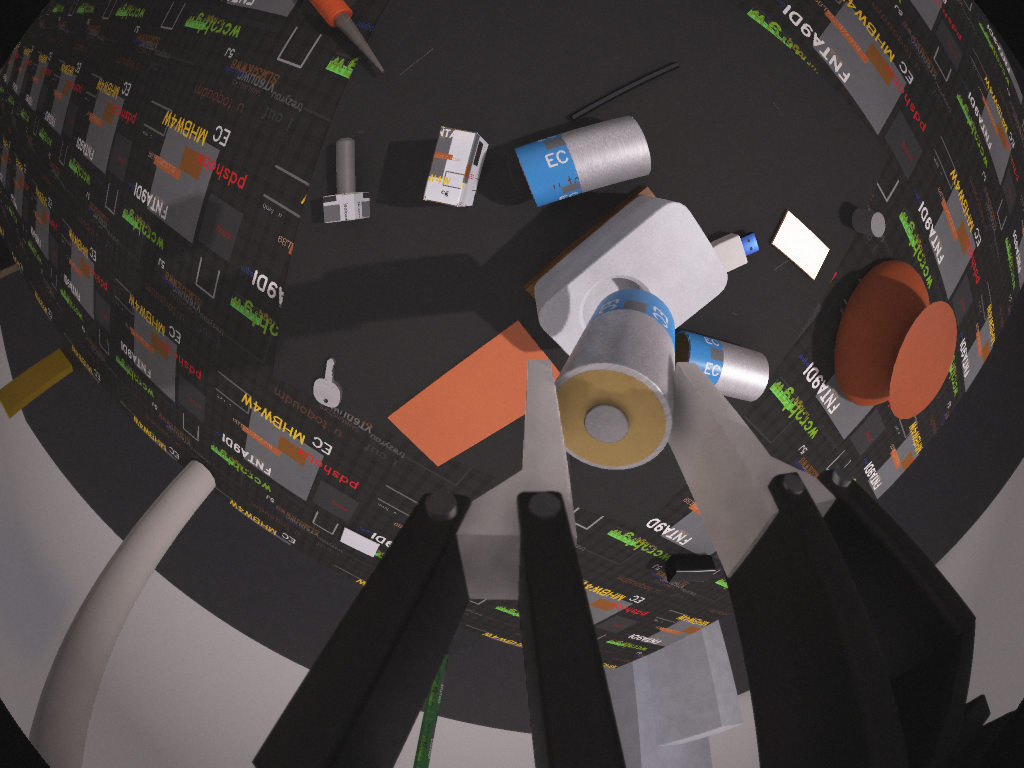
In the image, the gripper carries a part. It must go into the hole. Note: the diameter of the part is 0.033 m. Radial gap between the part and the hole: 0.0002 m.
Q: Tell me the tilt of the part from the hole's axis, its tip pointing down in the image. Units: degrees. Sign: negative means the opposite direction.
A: -1.1
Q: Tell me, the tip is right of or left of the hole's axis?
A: Left
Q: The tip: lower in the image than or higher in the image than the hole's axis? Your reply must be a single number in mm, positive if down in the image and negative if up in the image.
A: -6
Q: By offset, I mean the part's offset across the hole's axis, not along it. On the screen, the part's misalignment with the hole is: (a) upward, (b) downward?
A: (a) upward
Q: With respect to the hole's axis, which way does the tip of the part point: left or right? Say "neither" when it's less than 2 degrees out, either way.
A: Right
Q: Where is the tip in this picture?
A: (633, 329)
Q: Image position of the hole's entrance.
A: (617, 312)
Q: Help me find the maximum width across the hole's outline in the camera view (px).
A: 69 px
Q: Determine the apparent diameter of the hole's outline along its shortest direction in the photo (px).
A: 63 px
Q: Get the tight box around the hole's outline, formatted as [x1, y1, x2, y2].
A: [583, 279, 650, 344]
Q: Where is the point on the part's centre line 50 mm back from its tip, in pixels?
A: (614, 398)
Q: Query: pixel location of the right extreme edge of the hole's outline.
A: (650, 314)
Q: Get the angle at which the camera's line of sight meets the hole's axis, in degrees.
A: 25.7 degrees
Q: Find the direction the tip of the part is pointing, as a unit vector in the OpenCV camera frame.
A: [0.38, -0.50, 0.78]
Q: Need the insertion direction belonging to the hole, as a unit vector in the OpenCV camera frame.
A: [0.01, -0.53, 0.85]
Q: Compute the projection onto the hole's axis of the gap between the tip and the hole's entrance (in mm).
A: 34 mm
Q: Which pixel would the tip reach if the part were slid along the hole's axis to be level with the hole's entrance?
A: (612, 300)
